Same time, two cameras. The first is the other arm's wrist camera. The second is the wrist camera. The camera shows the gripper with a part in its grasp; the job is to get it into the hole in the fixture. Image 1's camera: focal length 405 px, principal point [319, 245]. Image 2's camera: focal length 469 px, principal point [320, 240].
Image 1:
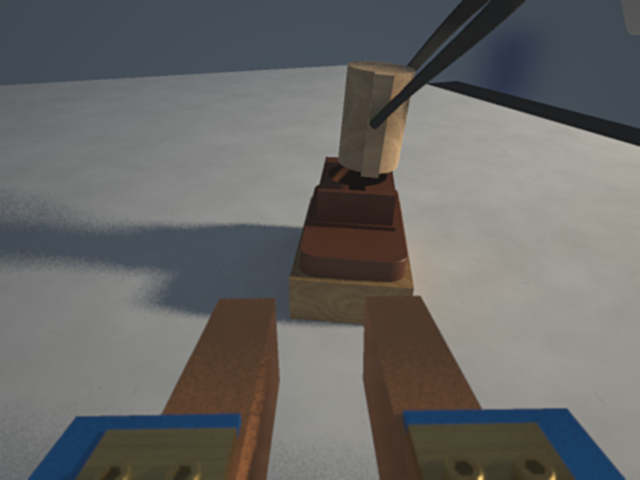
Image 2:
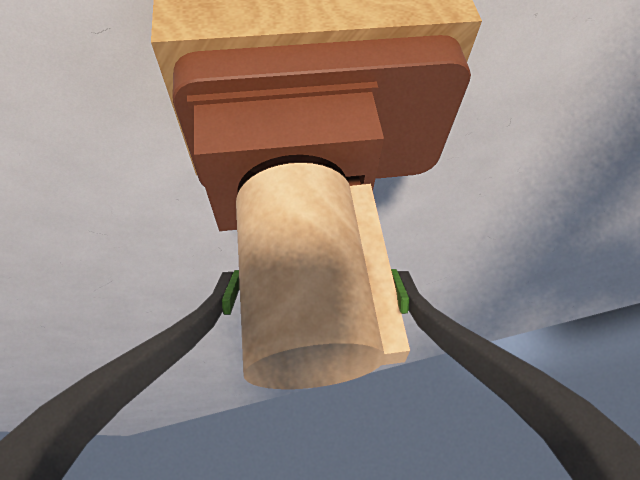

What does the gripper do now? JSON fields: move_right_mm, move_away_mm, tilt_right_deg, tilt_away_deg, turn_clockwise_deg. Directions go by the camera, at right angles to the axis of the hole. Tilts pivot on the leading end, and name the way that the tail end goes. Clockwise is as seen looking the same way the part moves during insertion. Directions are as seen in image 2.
{"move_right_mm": -0.1, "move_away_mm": 6.4, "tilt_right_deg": 0, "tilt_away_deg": 3, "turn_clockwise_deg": 2}
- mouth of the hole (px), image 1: [357, 174]
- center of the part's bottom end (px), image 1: [367, 161]
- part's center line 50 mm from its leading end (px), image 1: [378, 86]
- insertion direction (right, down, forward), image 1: [-0.02, 0.84, 0.54]
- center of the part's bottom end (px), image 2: [294, 201]
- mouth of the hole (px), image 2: [292, 190]
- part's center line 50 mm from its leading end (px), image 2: [310, 332]
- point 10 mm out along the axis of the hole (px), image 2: [295, 212]
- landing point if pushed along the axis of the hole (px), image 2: [291, 180]
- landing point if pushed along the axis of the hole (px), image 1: [366, 174]
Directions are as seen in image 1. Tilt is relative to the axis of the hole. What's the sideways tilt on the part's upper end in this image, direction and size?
Right, 3°
